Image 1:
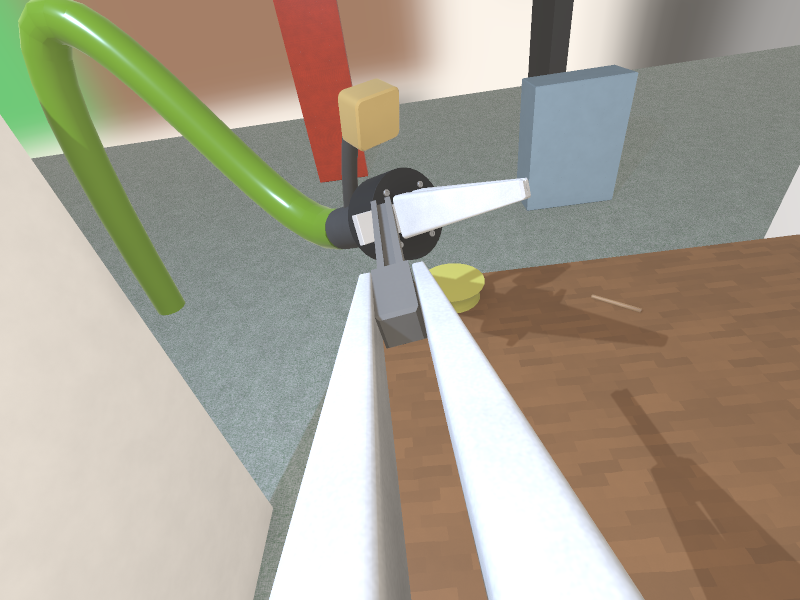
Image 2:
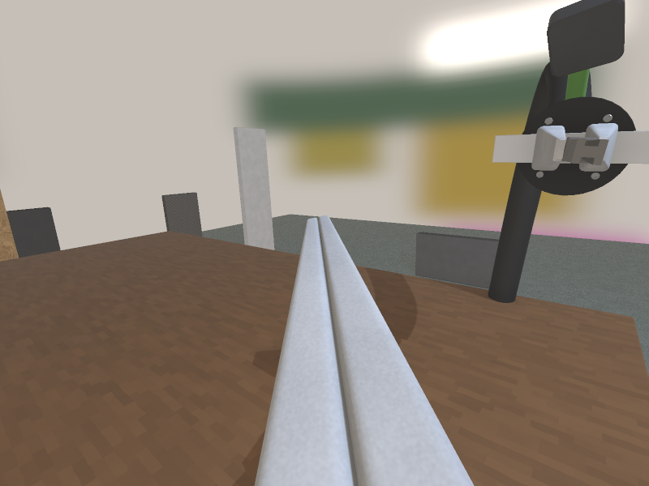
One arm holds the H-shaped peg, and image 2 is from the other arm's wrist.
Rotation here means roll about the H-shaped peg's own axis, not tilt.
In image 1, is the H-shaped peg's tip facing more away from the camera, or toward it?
Away

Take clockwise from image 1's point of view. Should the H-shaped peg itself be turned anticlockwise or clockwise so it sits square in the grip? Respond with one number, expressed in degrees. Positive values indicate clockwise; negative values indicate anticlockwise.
+4

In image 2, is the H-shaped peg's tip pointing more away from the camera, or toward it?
Toward
